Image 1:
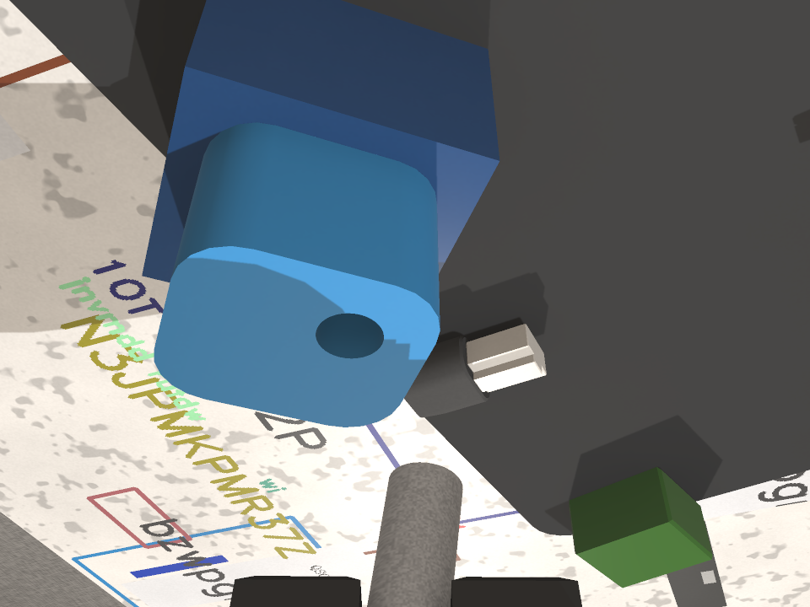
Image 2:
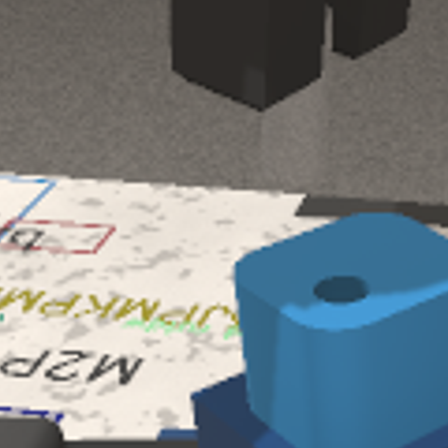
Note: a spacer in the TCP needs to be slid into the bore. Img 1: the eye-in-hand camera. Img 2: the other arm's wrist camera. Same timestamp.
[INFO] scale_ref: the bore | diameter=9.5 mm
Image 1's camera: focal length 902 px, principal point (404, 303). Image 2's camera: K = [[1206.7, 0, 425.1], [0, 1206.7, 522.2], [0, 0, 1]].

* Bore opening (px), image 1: (349, 336)
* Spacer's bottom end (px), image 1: (425, 485)
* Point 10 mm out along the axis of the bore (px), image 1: (345, 393)
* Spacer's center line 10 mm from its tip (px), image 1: (415, 558)
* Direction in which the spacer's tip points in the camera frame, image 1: [0.13, -0.68, 0.72]
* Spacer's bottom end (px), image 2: (294, 173)
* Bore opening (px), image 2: (342, 289)
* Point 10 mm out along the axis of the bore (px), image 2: (338, 233)
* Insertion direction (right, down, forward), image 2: [0.01, 0.77, 0.64]
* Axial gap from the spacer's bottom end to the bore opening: 24 mm
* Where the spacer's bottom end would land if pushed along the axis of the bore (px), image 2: (306, 317)
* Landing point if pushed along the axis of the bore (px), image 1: (424, 336)
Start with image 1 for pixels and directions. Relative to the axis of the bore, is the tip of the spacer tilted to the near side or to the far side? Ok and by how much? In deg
3 deg to the far side
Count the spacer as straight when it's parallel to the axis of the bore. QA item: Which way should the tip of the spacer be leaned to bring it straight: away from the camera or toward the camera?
The tip should be leaned 3° toward the camera.
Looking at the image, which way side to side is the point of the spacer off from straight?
Right
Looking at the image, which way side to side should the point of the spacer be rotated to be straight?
Left
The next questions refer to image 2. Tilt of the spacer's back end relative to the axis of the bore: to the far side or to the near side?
Far side
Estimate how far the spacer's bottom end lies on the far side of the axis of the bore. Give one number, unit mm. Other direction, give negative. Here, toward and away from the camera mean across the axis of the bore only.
-8
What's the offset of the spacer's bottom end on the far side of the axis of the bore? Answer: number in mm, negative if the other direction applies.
-8
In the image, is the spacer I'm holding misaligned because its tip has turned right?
No
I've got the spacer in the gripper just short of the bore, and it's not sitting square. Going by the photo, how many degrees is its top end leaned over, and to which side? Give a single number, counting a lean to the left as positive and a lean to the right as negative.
-6°
